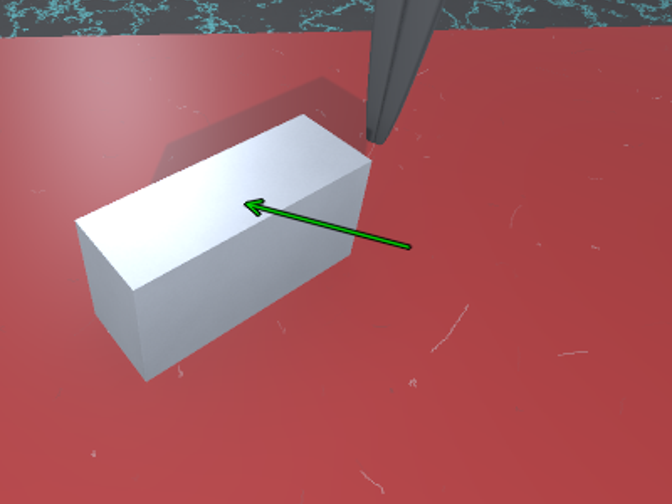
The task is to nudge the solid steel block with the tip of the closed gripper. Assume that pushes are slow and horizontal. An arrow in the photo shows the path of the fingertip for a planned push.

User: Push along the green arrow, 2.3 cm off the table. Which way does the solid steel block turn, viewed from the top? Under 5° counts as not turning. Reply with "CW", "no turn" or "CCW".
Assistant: CCW
